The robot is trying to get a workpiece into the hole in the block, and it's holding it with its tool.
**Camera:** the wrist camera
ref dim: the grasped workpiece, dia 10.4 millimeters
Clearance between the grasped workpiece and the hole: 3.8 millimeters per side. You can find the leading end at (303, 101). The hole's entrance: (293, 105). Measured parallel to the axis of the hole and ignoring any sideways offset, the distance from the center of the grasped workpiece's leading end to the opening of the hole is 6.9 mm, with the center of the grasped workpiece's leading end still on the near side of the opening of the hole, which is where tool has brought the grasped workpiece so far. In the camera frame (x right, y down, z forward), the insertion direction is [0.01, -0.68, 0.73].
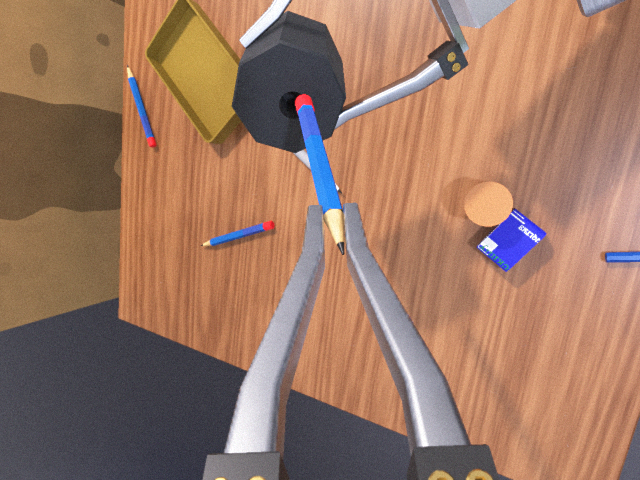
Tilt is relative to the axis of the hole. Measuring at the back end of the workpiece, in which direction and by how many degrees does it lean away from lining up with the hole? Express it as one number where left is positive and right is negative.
-10°
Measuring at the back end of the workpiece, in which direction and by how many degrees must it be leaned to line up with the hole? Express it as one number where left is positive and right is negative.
+10°
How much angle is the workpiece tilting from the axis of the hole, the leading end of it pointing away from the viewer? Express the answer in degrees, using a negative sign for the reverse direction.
-2
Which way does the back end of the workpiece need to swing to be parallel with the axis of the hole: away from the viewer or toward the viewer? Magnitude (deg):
2° toward
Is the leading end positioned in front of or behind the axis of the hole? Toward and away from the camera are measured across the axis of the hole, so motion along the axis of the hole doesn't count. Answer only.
In front
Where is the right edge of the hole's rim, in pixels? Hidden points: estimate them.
(307, 107)
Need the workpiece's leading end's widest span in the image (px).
14
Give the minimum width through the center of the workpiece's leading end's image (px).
13
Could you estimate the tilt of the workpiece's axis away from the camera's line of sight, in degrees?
28
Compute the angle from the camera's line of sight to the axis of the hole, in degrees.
24
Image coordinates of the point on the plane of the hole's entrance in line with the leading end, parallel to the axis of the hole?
(303, 97)
